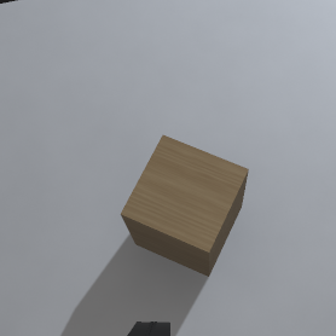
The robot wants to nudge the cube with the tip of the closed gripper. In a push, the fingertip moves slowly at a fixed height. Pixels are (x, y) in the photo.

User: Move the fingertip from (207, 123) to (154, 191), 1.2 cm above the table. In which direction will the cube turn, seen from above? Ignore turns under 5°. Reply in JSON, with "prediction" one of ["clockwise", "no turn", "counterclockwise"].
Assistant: {"prediction": "counterclockwise"}
